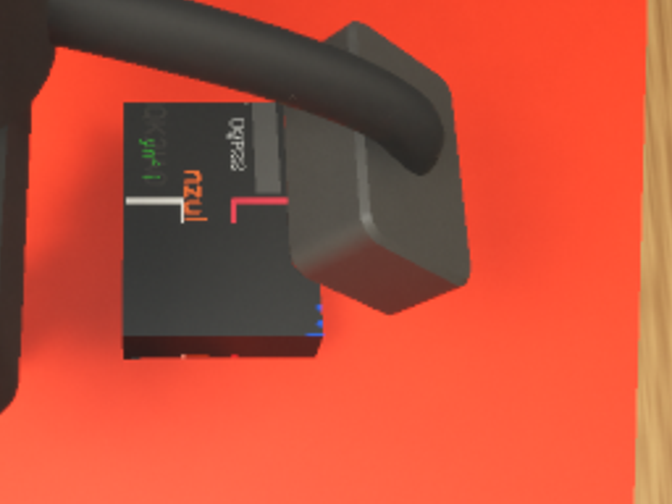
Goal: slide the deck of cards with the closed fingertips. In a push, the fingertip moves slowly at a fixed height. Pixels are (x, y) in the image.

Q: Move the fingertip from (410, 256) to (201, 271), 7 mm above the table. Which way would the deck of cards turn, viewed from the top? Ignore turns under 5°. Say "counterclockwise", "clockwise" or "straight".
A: clockwise

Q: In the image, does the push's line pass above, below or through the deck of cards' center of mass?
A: Below it
